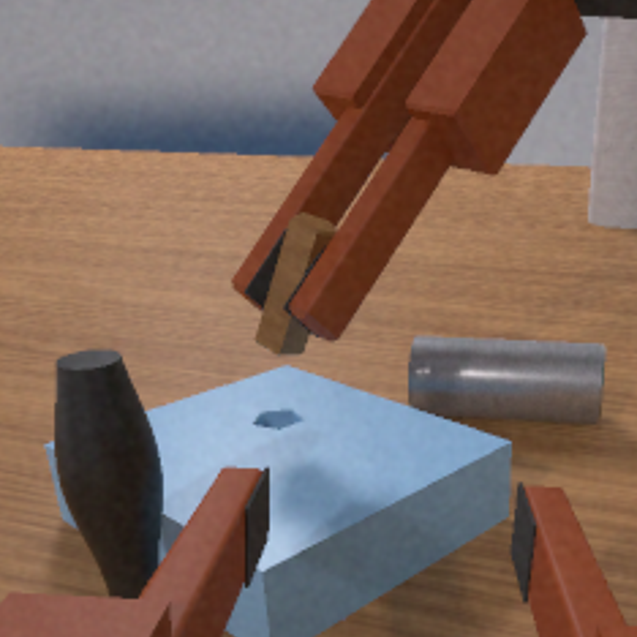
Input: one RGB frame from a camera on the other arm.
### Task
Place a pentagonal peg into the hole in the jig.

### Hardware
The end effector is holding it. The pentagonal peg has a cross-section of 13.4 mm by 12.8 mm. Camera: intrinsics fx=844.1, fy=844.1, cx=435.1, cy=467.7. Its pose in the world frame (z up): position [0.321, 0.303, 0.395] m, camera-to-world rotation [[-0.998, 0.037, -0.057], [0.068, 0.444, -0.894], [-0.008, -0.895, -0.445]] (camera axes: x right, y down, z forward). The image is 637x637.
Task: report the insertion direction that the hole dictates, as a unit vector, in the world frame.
[0.00, 0.00, -1.00]
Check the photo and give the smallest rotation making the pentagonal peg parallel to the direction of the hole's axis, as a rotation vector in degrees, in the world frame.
[5, 21, 0]
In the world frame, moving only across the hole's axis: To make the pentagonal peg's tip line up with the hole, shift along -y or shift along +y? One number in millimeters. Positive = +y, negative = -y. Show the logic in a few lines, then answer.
Move right ≈ -2.0 mm, along [-0.99, -0.13, 0.00]
Move farther from the camera ≈ 2.7 mm, along [0.13, -0.99, 0.00]
y: -2.0 × -0.13 + 2.7 × -0.99 = -2.4 mm
=> -2.4
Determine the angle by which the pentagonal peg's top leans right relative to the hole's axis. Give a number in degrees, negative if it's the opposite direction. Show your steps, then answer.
Leading end at (278, 346)
30 mm back along its center line: (310, 243)
If it were straight, that would be at (267, 234)
The difference has a component of 41.1 px right
At about 3.95 px/mm, that's 41.1 / 3.95 = 10.4 mm
Its top leans asin(10.4 / 30) = 20° that way, so its leading end points left
=> 20
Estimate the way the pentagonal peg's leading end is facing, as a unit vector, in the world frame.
[0.36, -0.08, -0.93]
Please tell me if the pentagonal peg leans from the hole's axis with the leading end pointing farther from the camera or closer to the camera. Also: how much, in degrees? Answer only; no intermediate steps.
farther, 8 deg
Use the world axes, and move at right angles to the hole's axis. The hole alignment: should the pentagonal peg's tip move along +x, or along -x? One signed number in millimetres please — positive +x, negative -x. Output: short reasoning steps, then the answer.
Move right ≈ -2.0 mm, along [-0.99, -0.13, 0.00]
Move farther from the camera ≈ 2.7 mm, along [0.13, -0.99, 0.00]
x: -2.0 × -0.99 + 2.7 × 0.13 = 2.3 mm
=> 2.3
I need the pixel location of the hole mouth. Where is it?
(278, 418)
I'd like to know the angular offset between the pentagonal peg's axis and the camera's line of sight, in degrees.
66 deg
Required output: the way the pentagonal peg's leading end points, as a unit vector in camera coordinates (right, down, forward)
[-0.36, 0.81, 0.46]
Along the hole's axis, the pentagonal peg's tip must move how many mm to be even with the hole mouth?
22.3 mm
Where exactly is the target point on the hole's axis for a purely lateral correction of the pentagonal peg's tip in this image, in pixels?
(270, 343)
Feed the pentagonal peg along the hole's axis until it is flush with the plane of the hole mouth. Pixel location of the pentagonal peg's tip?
(285, 422)
